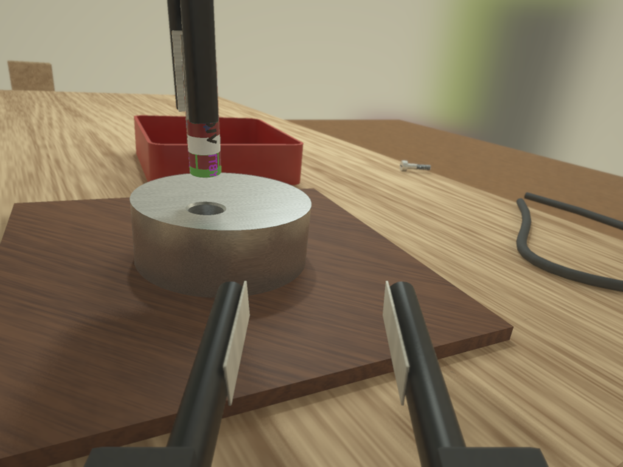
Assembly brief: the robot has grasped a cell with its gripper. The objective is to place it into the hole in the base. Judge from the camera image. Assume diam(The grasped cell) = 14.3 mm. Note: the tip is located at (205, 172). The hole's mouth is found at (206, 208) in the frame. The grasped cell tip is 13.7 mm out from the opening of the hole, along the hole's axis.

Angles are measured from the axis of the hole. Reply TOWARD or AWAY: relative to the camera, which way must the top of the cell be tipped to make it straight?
AWAY
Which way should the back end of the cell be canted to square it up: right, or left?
It should be canted right.
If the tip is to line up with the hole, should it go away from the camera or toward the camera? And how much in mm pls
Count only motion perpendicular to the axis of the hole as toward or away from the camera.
10.9 mm toward
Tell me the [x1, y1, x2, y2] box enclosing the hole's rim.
[188, 202, 223, 214]
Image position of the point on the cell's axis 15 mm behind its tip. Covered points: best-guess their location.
(203, 141)
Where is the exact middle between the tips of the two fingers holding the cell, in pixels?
(196, 114)
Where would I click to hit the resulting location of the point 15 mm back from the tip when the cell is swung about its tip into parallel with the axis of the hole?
(205, 141)
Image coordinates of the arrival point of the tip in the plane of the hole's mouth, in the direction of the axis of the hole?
(205, 200)
